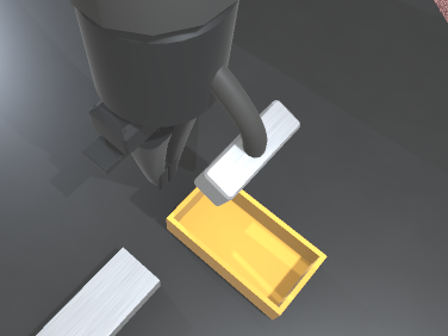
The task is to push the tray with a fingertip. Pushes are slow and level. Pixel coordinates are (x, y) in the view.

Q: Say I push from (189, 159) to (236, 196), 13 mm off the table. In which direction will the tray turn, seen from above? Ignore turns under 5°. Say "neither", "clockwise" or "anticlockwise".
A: clockwise
